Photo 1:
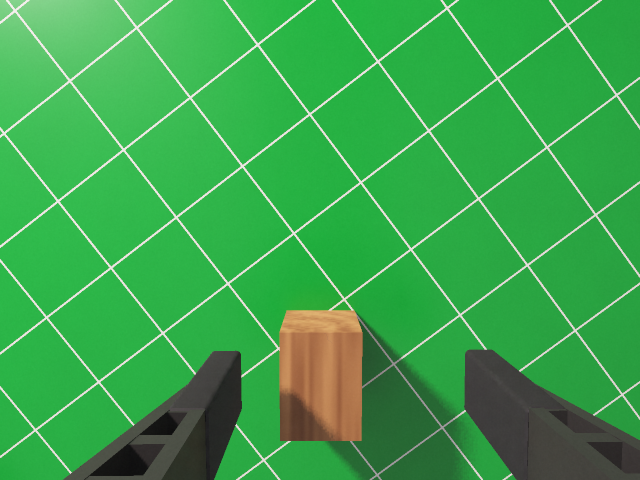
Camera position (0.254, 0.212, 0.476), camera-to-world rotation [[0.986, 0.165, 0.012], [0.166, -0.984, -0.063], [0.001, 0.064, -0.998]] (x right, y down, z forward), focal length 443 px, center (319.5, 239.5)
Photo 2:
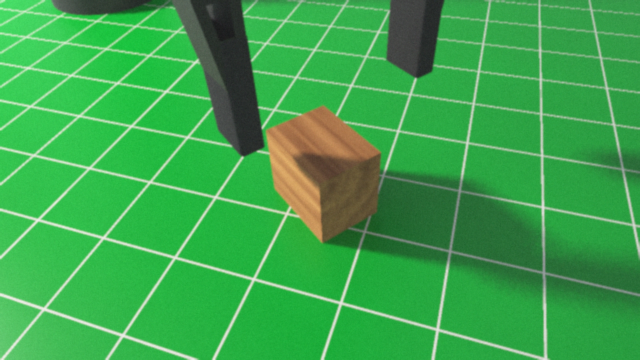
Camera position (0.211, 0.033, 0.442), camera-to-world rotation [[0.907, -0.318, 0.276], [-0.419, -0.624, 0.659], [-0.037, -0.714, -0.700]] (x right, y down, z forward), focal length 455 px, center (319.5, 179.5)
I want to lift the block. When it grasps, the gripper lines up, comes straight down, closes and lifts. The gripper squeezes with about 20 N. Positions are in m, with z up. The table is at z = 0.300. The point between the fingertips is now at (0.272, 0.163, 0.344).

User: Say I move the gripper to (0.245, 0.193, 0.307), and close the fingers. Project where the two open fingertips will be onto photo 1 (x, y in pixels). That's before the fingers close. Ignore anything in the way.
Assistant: (199, 256) and (376, 255)

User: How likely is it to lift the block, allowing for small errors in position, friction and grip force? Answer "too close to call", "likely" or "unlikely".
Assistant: unlikely
